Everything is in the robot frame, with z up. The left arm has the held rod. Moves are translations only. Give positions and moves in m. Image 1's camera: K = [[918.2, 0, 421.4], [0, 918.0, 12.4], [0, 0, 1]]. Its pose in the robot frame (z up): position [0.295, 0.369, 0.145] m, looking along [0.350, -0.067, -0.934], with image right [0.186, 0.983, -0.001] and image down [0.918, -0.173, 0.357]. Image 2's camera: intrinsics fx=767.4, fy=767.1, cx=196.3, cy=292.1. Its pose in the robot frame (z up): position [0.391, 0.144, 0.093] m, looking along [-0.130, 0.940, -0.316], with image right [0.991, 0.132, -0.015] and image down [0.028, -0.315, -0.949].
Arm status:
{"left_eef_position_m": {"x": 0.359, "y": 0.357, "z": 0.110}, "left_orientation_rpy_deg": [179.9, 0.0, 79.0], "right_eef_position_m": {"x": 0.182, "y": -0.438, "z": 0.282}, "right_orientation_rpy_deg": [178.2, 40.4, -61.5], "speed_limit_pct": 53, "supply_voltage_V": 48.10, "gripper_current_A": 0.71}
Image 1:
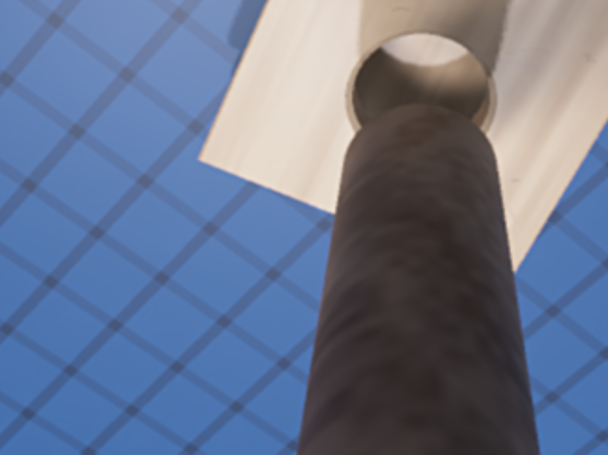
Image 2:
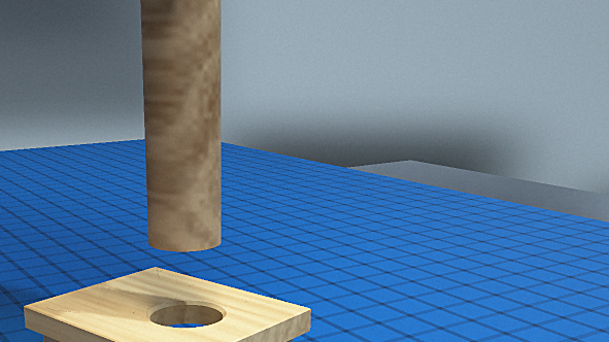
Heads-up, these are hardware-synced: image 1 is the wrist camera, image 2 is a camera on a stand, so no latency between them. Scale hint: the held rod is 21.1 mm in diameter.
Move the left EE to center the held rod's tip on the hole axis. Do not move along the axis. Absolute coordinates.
{"x": 0.359, "y": 0.357, "z": 0.110}
